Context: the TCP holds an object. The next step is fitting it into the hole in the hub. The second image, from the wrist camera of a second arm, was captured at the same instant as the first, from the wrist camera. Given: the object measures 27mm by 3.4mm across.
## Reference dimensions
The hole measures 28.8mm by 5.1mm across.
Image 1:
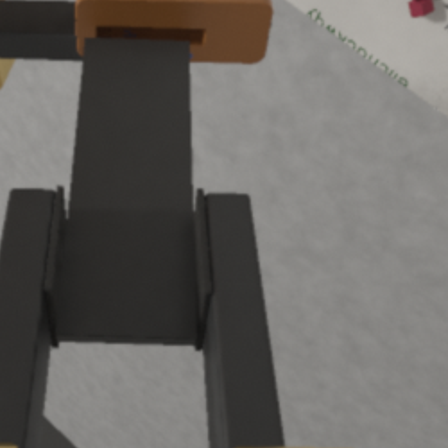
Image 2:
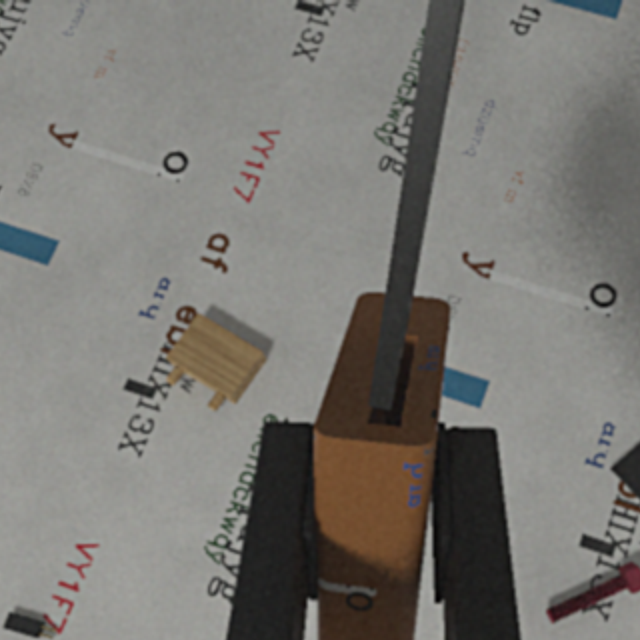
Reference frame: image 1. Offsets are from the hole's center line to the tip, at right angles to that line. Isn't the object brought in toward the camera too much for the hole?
Yes
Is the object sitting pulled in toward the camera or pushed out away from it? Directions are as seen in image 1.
Pulled in toward the camera, 0.7 mm.
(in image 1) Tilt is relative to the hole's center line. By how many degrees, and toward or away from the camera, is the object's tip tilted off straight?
5 degrees, toward the camera.
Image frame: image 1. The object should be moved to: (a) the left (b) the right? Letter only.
b
